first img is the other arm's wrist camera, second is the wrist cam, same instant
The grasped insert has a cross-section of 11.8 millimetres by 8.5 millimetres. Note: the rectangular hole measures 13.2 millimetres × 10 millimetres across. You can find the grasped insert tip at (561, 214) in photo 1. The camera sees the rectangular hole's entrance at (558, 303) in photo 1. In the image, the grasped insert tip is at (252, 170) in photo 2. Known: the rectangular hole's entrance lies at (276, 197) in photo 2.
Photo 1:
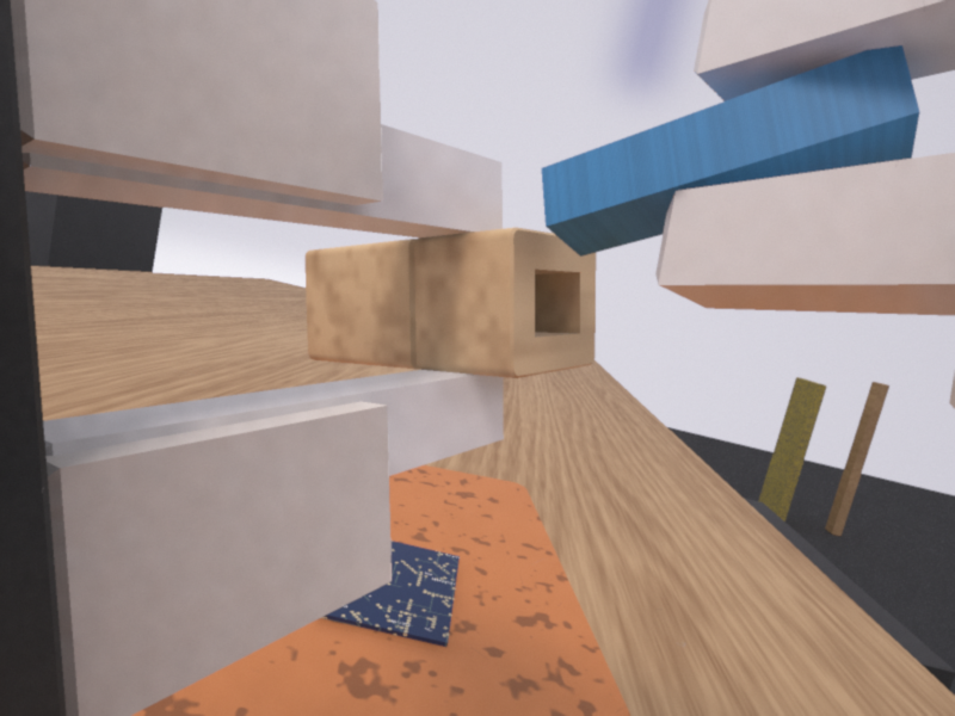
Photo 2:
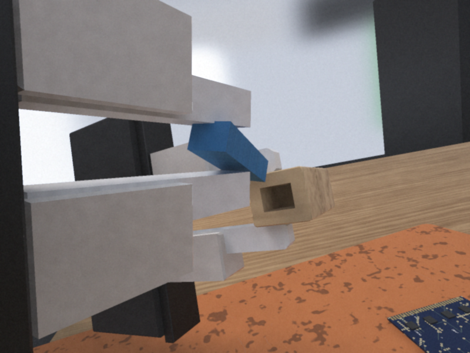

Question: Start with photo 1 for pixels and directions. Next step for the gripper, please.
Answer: Tilt the grasped insert's tail end 11° down in the image and 10° towards the camera, pivoting on its tip. Turn it 15° counterclockwise, as seen from its tail end. Shift the grasped insert 12.8 mm down in the image and 5.4 mm away from the camera. Then push it straight in.
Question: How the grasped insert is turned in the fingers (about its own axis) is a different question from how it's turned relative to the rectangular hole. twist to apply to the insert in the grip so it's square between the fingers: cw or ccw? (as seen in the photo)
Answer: ccw
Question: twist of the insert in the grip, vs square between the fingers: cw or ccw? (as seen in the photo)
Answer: cw
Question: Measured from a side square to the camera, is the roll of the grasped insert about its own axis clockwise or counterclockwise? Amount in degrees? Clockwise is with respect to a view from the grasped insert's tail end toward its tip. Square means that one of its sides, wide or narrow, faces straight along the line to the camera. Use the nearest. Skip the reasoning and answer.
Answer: clockwise, 29°
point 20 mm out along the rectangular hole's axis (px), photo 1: (688, 302)
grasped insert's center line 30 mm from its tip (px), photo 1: (804, 138)
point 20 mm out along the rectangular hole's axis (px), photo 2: (255, 202)
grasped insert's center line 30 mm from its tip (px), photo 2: (222, 146)
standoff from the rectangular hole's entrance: 4.4 mm
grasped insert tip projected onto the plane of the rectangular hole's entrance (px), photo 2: (257, 170)
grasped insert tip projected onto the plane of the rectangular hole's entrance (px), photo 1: (535, 217)
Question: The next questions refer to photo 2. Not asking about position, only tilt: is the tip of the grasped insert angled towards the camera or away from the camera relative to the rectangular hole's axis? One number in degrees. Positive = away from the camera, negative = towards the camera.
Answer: 8
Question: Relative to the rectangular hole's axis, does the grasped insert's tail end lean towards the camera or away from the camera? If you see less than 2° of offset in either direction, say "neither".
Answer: towards
